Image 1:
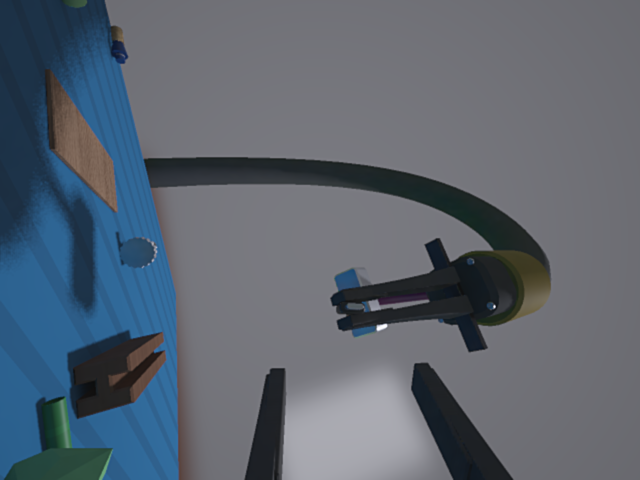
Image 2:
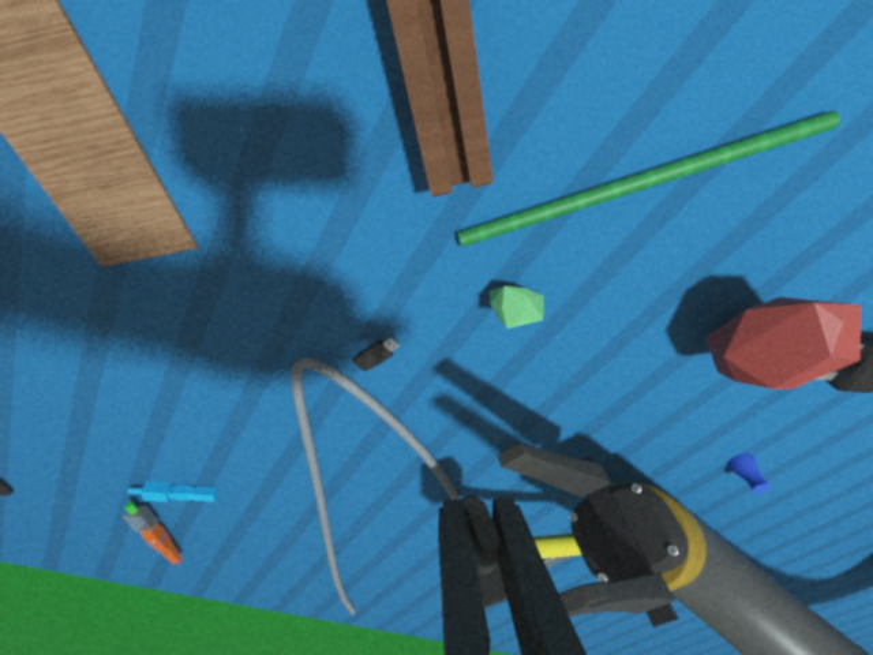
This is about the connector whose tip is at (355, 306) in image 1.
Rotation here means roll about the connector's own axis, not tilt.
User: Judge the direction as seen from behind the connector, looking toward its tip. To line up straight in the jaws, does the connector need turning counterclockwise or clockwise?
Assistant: clockwise

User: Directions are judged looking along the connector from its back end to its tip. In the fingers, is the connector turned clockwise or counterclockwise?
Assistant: counterclockwise

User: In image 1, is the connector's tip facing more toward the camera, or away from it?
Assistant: toward
